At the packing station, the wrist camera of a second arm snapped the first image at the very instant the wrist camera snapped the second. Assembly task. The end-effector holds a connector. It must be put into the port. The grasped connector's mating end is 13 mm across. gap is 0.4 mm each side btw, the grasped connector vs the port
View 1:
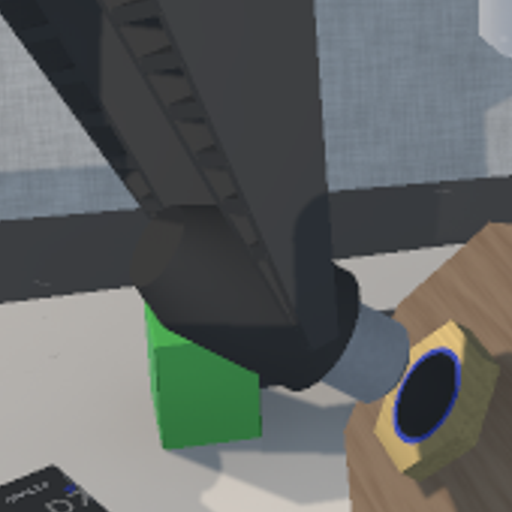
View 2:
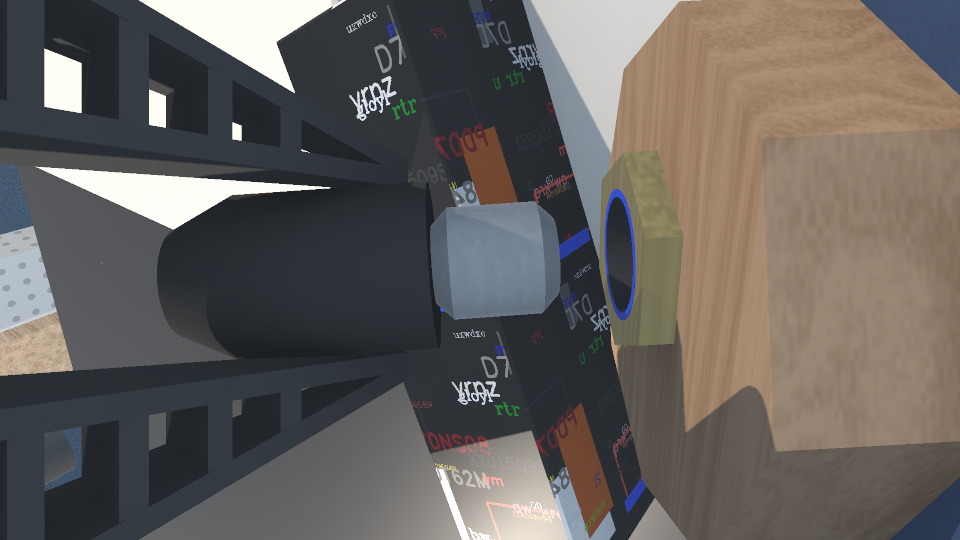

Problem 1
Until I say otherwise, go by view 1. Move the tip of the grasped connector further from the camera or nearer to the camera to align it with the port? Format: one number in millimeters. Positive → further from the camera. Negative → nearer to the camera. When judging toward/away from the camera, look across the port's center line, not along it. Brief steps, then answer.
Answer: View 1: tip at (389, 367), port at (426, 395)
View 2: tip at (554, 256), port at (618, 254)
Let g be the gap along the axis, d the offset away from view 1's camera, and s the offset downward in view 1
s ≈ -1.2 mm
In view 1 it looks 6.7 mm out along the axis: 0.84 g + 0.54 d = 6.7
In view 2 it looks -0.2 mm across the axis (down is positive): -0.99 d - 0.13 s = -0.2
Solving: g = 7.7 mm, d = 0.4 mm
So: -0.4
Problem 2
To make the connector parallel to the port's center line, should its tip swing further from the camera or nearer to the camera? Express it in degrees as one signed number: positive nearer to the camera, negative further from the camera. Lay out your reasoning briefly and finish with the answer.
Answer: Tip at (389, 367)
30 mm back along its center line: (230, 284)
If it were straight, that would be at (228, 284)
The difference has a component of 1.7 px nearer to the camera
At about 3.11 px/mm, that's 1.7 / 3.11 = 0.5 mm
Its rear end leans asin(0.5 / 30) = 1° that way, so its tip points further from the camera
So: 1
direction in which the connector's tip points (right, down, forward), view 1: [0.75, 0.46, 0.47]
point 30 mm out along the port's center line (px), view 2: (364, 268)
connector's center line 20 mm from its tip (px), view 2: (382, 268)
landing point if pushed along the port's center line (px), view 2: (620, 252)
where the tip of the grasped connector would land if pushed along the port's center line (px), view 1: (428, 387)
